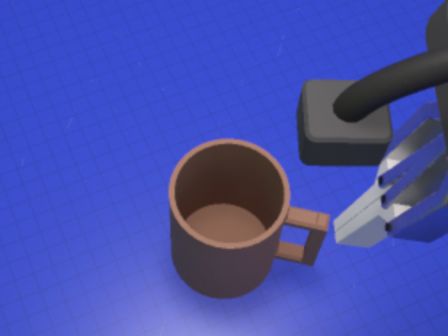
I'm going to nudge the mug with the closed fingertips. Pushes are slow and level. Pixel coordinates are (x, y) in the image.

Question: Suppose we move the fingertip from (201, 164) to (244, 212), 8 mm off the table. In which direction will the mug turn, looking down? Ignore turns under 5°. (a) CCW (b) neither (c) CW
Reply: c
